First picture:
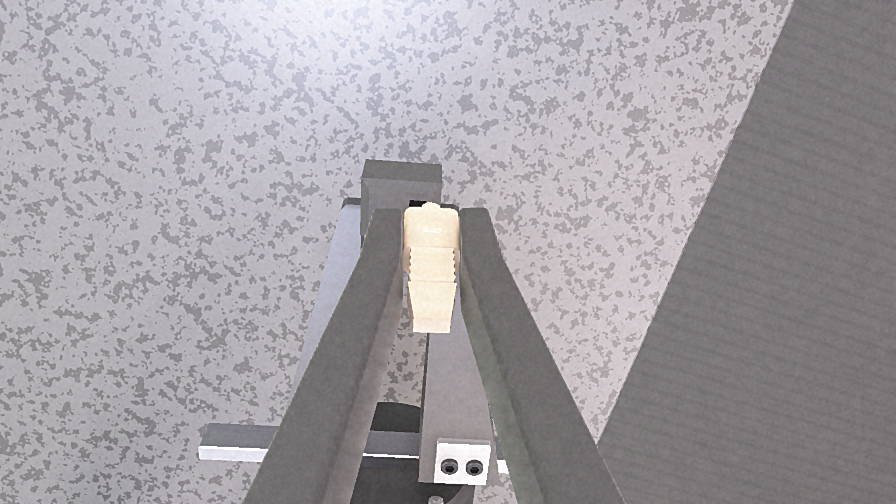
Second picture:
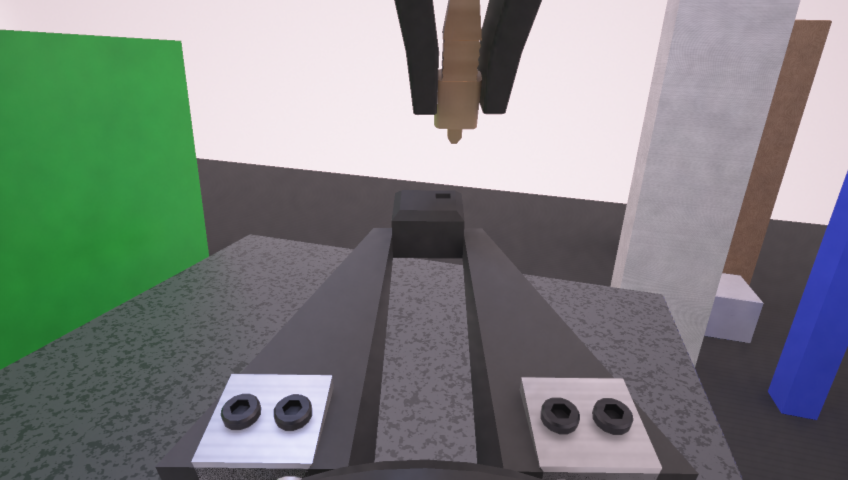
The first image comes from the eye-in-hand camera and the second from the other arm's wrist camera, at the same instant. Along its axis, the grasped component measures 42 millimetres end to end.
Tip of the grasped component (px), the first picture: (430, 204)
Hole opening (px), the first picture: (417, 206)
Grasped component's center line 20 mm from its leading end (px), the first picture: (431, 255)
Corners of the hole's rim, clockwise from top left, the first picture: (409, 199), (426, 201), (425, 212), (408, 210)
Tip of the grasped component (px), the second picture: (453, 142)
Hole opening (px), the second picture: (443, 196)
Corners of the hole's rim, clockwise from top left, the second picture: (435, 193), (450, 193), (450, 198), (435, 198)
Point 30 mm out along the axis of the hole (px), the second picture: (445, 101)
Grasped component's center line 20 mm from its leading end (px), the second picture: (458, 81)
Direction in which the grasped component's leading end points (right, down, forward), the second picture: [-0.02, 0.73, 0.68]
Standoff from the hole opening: 14.7 mm
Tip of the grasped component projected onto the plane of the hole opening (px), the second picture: (452, 185)
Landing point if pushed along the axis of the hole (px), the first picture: (430, 181)

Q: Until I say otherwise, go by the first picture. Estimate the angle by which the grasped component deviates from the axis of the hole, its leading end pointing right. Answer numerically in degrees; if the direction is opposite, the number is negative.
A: -1

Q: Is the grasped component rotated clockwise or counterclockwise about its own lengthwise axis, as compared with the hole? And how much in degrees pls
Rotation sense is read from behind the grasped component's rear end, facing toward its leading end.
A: 1 deg counterclockwise

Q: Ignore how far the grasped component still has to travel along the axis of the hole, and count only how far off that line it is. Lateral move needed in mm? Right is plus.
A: -3.4 mm

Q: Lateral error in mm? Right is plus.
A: 3.4 mm

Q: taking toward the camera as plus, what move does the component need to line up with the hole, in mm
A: -7.4 mm

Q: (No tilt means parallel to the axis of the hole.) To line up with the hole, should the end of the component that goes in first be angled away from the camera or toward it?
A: away

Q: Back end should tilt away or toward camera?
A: toward

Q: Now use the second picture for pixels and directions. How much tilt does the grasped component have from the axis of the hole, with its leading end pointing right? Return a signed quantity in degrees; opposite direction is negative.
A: -2

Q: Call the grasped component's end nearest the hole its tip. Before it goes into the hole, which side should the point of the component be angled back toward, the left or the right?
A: It should be angled back toward the right.
